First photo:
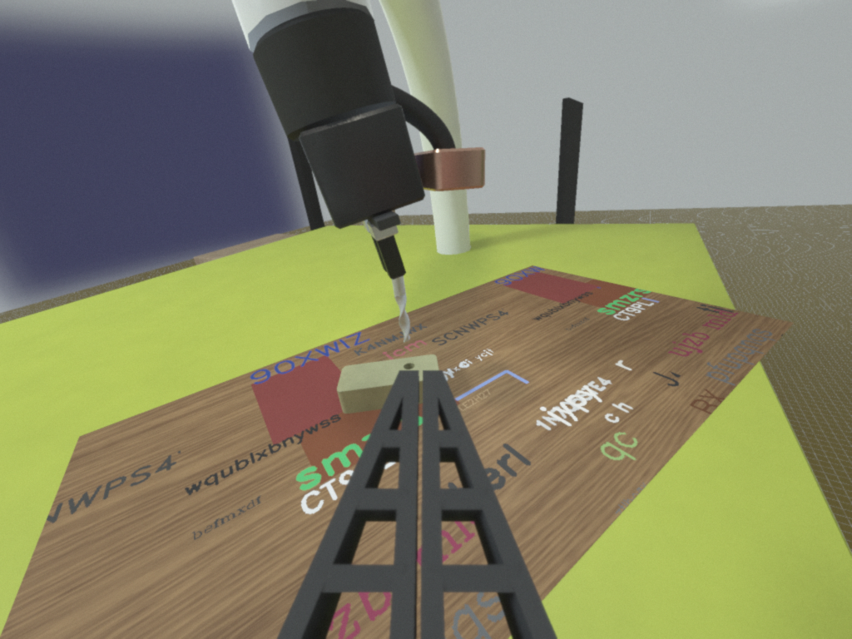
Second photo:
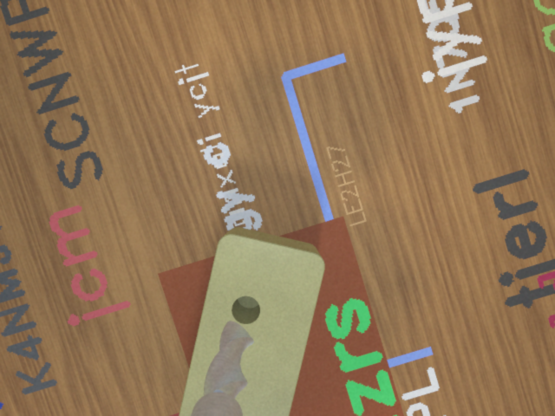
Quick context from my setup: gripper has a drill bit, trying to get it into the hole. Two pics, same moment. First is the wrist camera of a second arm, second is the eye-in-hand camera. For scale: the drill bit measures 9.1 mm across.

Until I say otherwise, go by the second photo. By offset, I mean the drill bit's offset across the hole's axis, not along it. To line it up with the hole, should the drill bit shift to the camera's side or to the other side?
the other side
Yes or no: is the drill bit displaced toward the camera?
Yes
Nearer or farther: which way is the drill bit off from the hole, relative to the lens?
Nearer
